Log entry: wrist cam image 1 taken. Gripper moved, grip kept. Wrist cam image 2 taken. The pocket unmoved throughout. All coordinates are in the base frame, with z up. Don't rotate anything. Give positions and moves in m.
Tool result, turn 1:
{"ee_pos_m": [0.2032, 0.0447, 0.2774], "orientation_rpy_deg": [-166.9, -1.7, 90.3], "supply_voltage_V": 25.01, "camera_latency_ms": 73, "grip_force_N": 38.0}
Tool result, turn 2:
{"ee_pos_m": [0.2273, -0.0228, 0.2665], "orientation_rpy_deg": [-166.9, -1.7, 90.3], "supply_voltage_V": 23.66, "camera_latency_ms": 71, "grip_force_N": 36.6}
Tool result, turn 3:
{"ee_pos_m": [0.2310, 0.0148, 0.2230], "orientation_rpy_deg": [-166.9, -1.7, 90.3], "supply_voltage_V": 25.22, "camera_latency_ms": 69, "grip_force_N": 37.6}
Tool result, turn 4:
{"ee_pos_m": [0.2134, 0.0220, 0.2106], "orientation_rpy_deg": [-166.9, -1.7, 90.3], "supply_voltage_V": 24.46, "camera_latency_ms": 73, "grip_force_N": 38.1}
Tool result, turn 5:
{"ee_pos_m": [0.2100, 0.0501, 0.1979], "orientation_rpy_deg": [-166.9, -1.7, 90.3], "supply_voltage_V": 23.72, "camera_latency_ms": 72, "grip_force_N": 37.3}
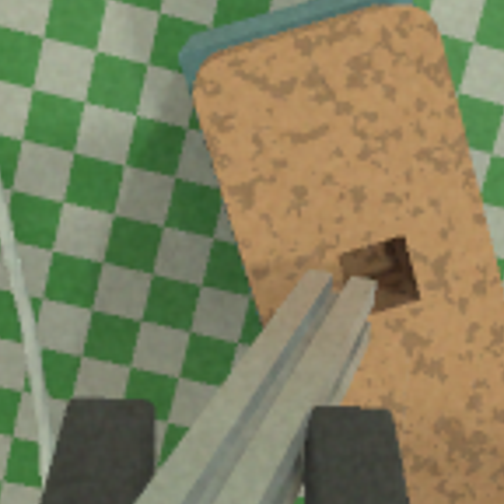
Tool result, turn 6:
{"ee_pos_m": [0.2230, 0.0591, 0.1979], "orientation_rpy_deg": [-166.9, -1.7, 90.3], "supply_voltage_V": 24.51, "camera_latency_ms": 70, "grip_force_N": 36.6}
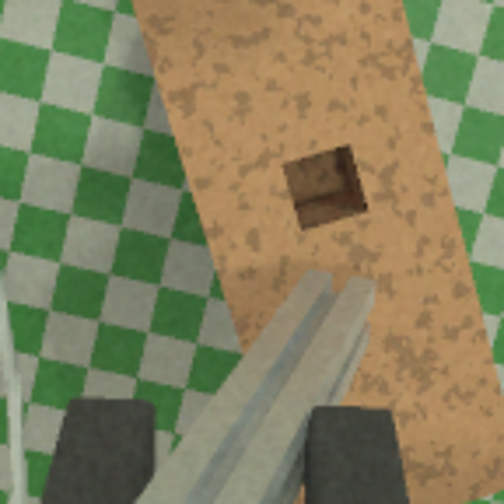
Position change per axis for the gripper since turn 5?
[0.0130, 0.0090, 0.0000]
